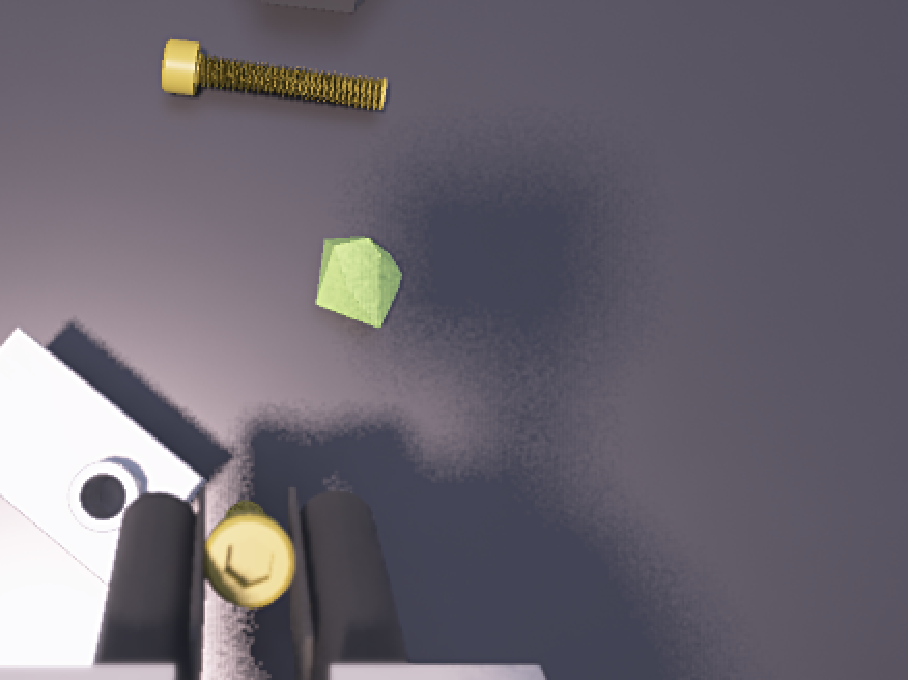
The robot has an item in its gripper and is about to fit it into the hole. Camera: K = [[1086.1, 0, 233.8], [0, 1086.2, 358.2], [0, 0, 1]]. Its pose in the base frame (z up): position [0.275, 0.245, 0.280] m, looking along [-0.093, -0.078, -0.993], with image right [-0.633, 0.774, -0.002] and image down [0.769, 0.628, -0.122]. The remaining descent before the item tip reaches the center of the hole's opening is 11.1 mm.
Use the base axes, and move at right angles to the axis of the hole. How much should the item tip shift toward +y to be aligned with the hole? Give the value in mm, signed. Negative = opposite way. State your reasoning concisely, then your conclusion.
Move to the right ≈ -27.3 mm, along [-0.63, 0.77, 0.00]
Move toward the bottom of the picture ≈ -4.6 mm, along [0.77, 0.63, 0.00]
y: -27.3 × 0.77 + -4.6 × 0.63 = -23.9 mm
=> -23.9
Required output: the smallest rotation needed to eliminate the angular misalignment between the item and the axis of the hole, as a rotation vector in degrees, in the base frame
[3, -3, 0]
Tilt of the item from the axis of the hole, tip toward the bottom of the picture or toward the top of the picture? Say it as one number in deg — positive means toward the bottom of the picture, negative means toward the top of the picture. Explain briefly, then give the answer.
Tip at (245, 522)
50 mm back along its center line: (248, 560)
If it were straight, that would be at (248, 532)
The difference has a component of 27.8 px toward the bottom of the picture
At about 7.44 px/mm, that's 27.8 / 7.44 = 3.7 mm
Its rear end leans asin(3.7 / 50) = 4° that way, so its tip points toward the top of the picture
=> -4
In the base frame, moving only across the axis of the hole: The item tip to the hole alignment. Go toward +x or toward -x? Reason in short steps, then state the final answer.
Move to the right ≈ -27.3 mm, along [-0.63, 0.77, 0.00]
Move toward the bottom of the picture ≈ -4.6 mm, along [0.77, 0.63, 0.00]
x: -27.3 × -0.63 + -4.6 × 0.77 = 13.7 mm
=> +x
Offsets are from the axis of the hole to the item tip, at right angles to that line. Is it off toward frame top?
No
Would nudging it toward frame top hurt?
No
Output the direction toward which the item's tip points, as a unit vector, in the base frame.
[-0.06, -0.05, -1.00]
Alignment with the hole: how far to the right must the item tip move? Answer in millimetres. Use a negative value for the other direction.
-27.3
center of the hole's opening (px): (102, 496)
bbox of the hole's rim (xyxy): [78, 472, 127, 520]
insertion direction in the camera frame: [0.00, 0.12, 0.99]
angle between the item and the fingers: 23°
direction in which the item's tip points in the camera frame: [0.00, 0.05, 1.00]
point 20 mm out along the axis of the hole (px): (89, 497)
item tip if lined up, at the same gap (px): (95, 496)
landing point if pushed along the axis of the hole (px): (244, 520)
